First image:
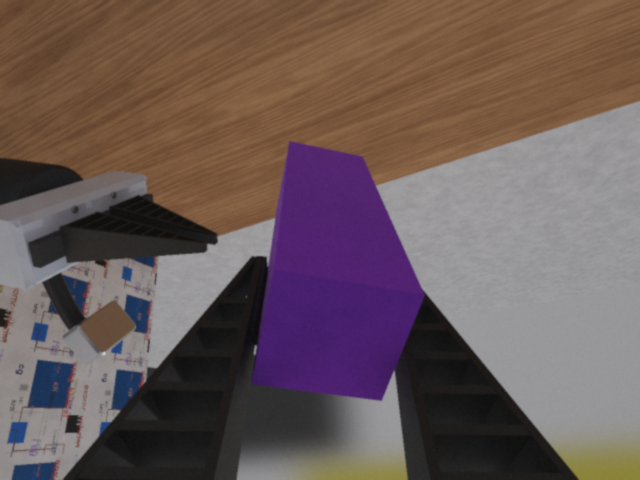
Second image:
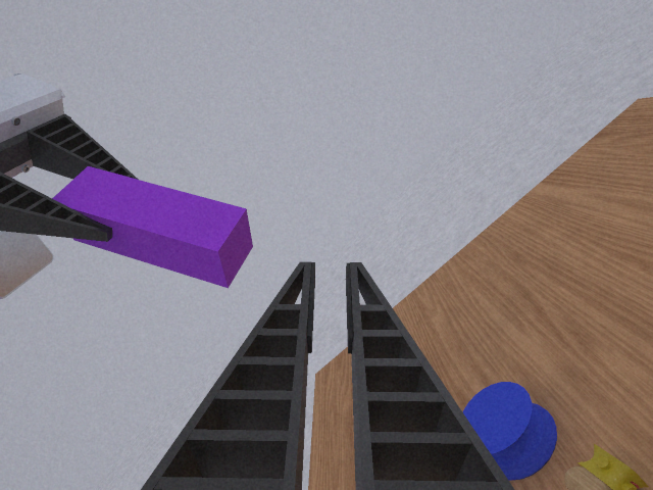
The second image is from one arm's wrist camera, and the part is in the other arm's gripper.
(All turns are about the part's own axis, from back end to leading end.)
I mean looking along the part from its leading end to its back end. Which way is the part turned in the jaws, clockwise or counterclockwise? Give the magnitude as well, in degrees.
counterclockwise, 12 degrees
